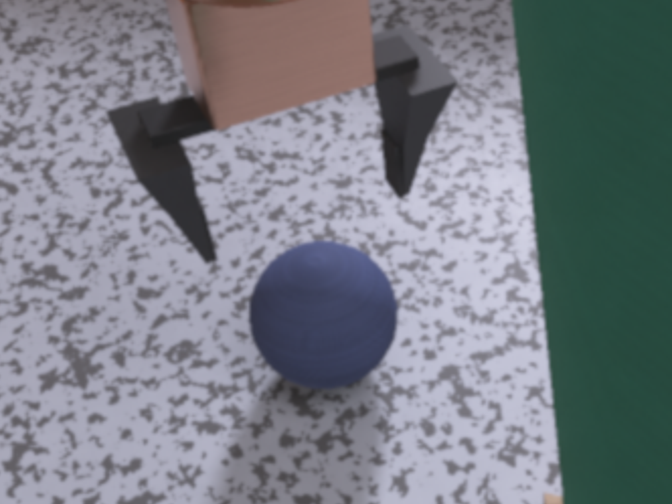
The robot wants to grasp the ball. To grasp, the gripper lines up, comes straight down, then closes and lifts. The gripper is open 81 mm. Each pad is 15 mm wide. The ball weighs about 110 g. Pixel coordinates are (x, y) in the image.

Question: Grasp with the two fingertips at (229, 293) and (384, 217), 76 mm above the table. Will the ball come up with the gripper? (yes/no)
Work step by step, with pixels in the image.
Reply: Way in: clear.
Between the pads: nothing. They close 5 mm short of it.
Answer: no
